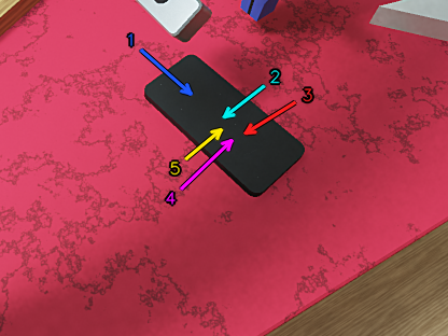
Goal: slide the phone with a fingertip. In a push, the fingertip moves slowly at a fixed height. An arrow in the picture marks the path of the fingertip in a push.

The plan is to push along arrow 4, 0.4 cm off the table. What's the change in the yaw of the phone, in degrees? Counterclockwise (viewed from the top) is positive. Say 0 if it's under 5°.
17
